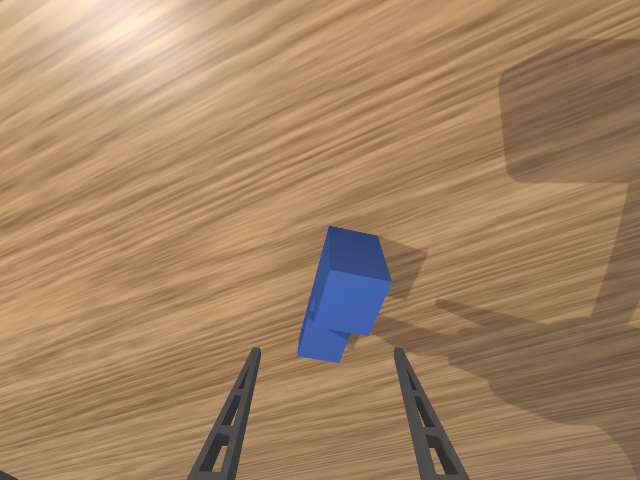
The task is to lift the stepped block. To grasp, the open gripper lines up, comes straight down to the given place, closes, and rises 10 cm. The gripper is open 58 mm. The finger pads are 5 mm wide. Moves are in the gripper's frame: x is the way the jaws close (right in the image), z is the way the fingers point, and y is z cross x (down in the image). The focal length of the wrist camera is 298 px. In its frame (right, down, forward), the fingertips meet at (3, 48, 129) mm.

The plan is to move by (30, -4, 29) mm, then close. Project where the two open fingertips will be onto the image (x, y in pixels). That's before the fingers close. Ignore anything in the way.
(329, 299) and (443, 299)

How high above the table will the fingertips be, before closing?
20 mm

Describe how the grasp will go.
A finger hits the stepped block on the way in.
